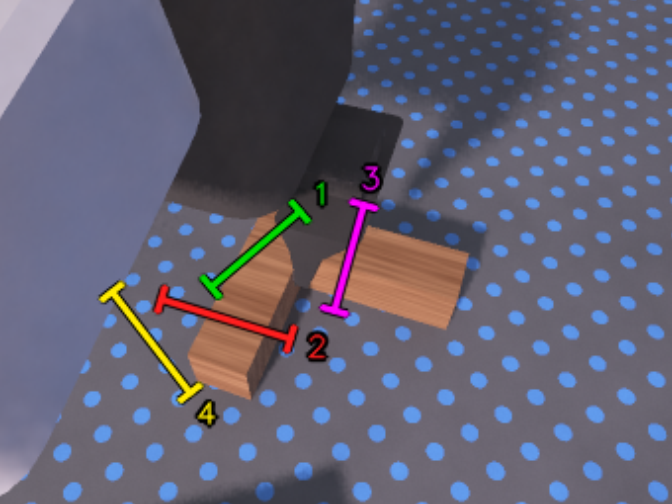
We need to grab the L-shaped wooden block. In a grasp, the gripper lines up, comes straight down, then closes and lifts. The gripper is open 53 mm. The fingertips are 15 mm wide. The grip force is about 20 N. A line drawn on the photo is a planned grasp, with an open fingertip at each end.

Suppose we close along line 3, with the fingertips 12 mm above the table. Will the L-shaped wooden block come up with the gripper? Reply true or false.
true
